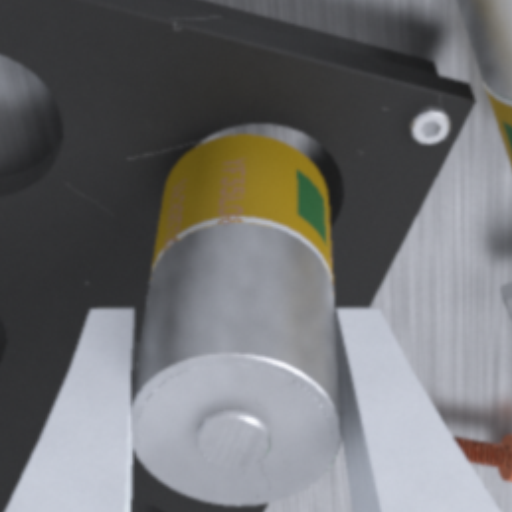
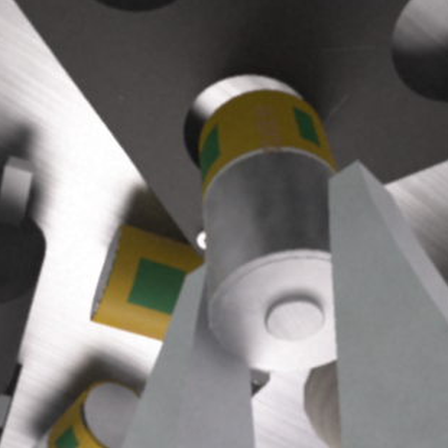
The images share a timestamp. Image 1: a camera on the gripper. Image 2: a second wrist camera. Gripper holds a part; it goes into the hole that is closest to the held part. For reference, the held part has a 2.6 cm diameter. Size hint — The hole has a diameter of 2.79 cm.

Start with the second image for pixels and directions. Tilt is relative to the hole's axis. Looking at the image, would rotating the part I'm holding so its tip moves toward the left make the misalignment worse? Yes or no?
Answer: Yes
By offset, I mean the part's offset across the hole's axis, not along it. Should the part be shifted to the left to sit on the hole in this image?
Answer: Yes
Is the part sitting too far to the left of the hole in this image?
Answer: No
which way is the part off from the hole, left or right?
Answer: right
